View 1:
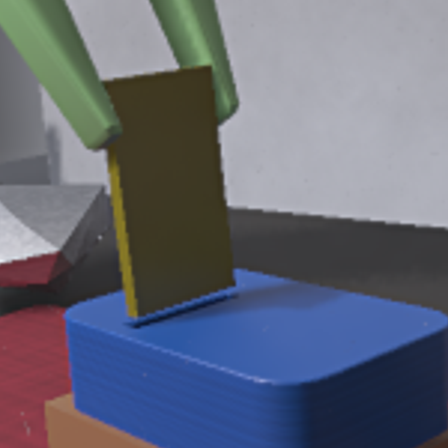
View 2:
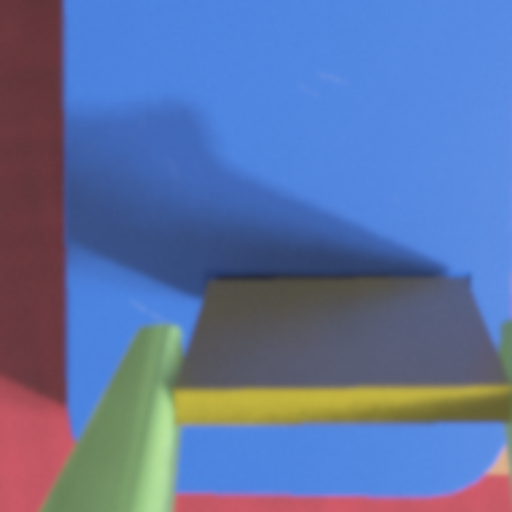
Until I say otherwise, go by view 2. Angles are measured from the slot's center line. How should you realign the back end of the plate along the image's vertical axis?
Tilt it up
